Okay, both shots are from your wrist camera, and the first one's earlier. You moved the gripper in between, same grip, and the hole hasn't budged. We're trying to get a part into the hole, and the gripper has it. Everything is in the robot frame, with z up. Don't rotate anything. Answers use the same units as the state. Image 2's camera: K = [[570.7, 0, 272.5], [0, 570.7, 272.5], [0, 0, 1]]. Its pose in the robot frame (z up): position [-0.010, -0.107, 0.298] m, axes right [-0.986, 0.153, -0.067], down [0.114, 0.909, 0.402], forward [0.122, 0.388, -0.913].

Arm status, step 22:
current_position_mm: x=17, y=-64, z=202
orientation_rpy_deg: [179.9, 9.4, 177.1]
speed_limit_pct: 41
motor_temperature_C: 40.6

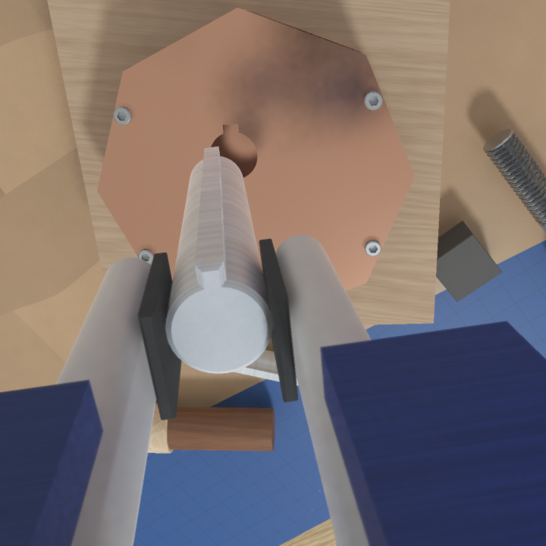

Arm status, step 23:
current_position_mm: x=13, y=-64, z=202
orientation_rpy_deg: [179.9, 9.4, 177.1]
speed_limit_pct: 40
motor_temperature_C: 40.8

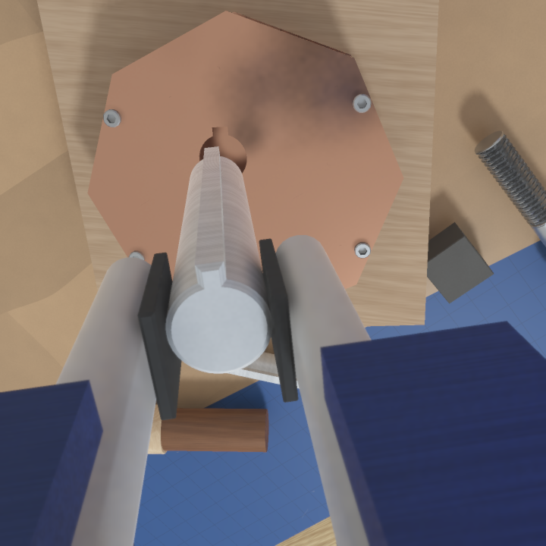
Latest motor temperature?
40.8 C

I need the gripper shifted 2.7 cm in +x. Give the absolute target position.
x=40, y=-64, z=202
